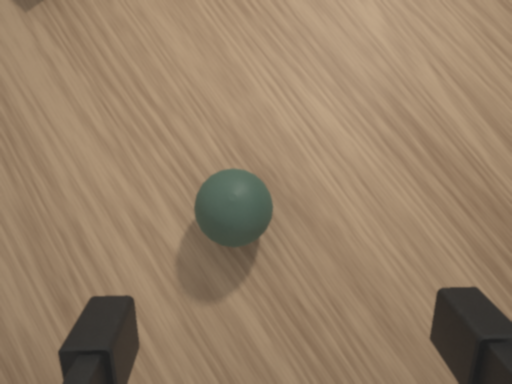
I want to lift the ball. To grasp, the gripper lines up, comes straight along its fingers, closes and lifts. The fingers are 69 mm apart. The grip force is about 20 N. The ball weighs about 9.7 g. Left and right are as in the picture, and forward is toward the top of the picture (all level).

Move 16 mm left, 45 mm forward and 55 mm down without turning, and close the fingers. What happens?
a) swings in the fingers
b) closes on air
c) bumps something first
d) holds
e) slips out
d

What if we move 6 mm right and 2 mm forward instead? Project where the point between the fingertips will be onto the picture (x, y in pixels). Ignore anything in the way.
(310, 310)

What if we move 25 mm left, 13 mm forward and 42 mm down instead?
(199, 277)

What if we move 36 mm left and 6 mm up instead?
(125, 319)

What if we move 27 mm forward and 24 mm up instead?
(296, 177)

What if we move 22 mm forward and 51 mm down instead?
(272, 253)

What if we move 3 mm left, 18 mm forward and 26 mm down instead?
(266, 254)

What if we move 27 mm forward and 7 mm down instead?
(281, 214)

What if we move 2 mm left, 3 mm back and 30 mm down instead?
(270, 328)
